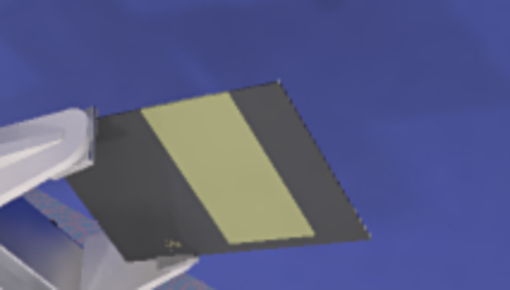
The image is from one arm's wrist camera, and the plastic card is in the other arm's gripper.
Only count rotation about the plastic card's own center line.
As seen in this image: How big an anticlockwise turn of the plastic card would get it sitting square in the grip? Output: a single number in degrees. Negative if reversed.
15
